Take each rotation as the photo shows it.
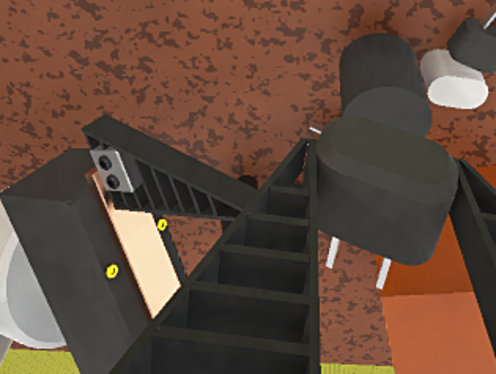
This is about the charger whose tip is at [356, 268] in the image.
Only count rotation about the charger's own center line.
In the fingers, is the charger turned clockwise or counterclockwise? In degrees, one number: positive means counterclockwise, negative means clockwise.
-18
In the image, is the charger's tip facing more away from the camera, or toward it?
Away
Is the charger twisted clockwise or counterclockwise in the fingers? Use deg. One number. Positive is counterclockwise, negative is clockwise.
-18
